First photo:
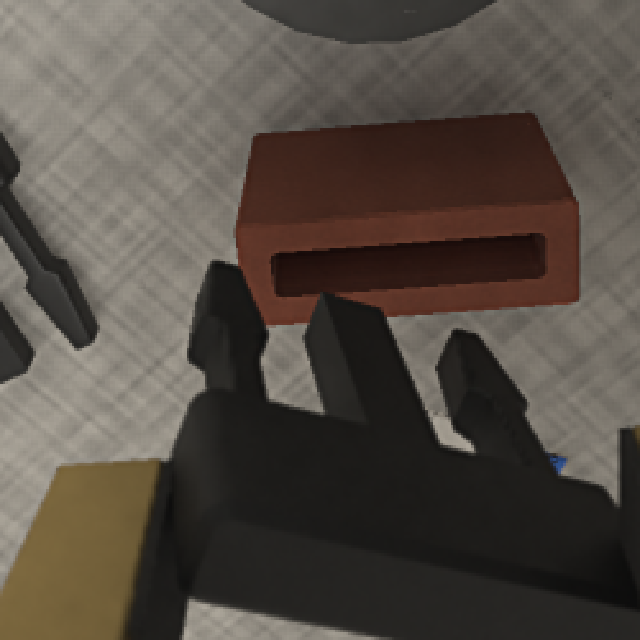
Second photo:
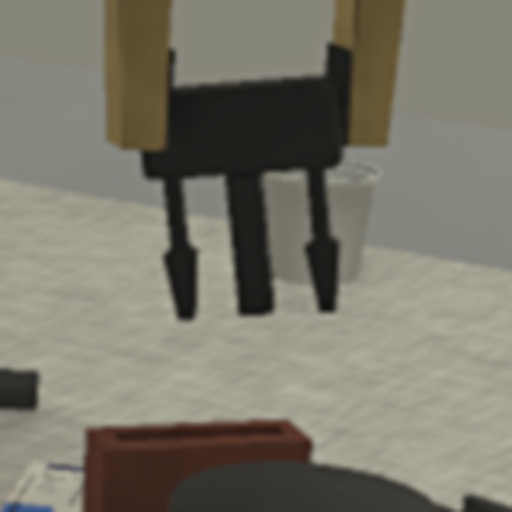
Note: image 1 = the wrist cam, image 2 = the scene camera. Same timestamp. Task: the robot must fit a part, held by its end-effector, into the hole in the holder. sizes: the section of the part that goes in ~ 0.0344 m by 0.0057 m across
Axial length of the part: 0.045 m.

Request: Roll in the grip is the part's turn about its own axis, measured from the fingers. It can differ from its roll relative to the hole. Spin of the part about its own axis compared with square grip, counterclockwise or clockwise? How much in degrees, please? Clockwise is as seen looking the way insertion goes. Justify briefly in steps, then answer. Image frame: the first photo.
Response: Across its leading end, its midline runs from (202, 282) to (471, 357)
Square in the fingers, that would run from (195, 343) to (483, 299)
So it's rolled about 26° clockwise
Answer: 26 deg clockwise
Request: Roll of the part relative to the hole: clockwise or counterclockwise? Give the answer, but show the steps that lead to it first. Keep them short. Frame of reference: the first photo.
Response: Across its leading end, its midline runs from (202, 282) to (471, 357)
Matched to the hole, that would run from (195, 342) to (483, 299)
So it's rolled about 26° clockwise
Answer: Clockwise
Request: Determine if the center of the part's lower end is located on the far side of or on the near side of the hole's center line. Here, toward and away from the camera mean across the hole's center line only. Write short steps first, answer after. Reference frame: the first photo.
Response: The first photo: leading end at (341, 320), hole at (408, 265)
The second photo: leading end at (257, 312), hole at (199, 433)
Let g be the gap along the axis, d the offset away from the first photo's camera, and s the offset to the right in the first photo
s ≈ -8.2 mm
In the first photo it looks 4.9 mm out along the axis: 0.43 g + 0.9 d + 0.06 s = 4.9
In the second photo it looks 24.0 mm out along the axis: 0.95 g + 0.28 d - 0.1 s = 24.0
Solving: g = 26.3 mm, d = -6.6 mm
Answer: Near side
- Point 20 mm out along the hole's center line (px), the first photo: (418, 341)
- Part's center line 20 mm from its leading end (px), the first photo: (377, 420)
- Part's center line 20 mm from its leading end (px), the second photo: (247, 213)
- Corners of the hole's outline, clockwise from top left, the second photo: (110, 432), (276, 424), (287, 434), (119, 442)
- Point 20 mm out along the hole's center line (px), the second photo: (204, 335)
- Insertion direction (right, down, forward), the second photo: [-0.04, 0.98, 0.20]
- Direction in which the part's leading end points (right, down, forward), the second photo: [0.12, 0.96, 0.24]
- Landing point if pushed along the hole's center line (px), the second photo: (249, 441)
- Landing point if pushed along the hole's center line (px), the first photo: (340, 223)
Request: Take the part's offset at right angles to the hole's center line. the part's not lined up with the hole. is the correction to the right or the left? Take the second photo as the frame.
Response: to the left
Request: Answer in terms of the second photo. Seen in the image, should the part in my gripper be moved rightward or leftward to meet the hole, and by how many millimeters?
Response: Leftward, 10.0 mm
